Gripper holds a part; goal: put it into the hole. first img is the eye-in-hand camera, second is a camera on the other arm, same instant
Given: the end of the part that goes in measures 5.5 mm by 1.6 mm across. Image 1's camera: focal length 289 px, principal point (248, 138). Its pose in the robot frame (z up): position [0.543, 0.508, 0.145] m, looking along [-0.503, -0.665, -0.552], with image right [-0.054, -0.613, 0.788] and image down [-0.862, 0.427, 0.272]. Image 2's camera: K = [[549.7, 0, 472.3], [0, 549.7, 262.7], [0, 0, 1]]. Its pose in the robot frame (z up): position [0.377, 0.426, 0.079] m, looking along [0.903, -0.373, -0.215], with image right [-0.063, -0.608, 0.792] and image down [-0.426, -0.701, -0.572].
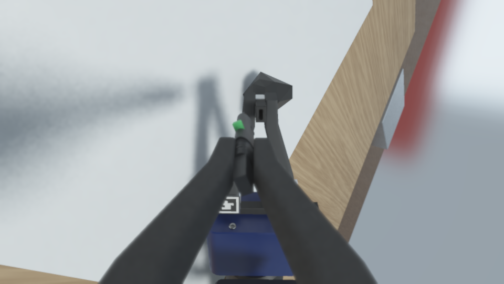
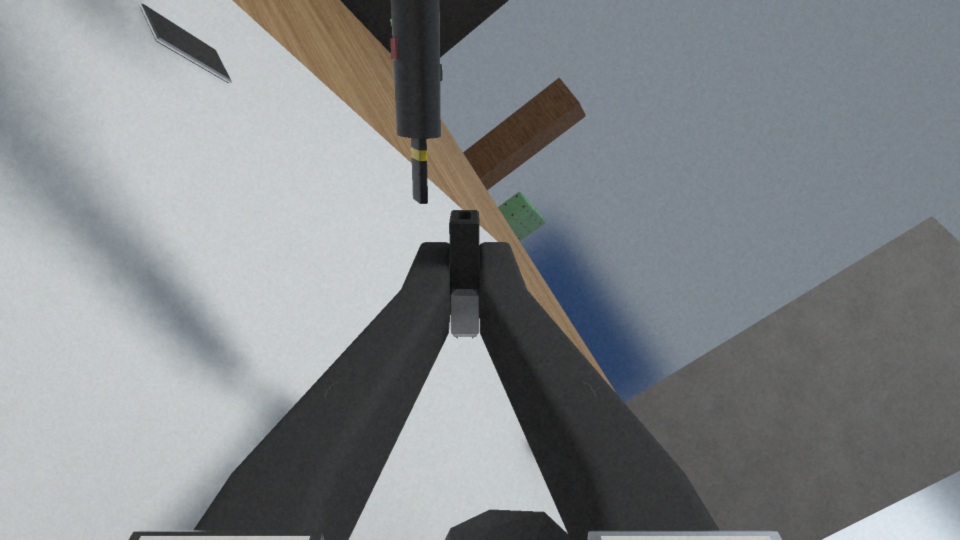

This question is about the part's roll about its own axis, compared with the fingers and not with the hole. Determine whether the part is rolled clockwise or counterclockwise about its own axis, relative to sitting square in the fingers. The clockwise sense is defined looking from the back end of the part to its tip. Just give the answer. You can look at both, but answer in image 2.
Counterclockwise

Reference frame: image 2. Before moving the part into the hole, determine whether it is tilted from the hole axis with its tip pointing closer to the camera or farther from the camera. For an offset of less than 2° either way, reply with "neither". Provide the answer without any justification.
neither

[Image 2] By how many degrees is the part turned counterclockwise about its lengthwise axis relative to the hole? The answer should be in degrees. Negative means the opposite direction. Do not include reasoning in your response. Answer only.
+21

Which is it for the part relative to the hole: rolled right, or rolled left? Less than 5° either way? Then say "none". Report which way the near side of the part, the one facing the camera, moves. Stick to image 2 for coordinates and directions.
Right
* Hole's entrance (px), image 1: (260, 114)
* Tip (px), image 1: (245, 116)
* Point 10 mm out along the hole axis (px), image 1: (261, 121)
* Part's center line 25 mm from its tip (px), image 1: (244, 135)
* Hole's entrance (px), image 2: (464, 215)
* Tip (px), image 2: (420, 201)
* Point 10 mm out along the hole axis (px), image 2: (464, 162)
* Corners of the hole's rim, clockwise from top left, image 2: (458, 211), (470, 211), (470, 219), (458, 219)
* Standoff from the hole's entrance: 2.8 mm
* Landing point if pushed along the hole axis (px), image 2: (420, 215)
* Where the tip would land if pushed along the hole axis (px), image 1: (245, 114)
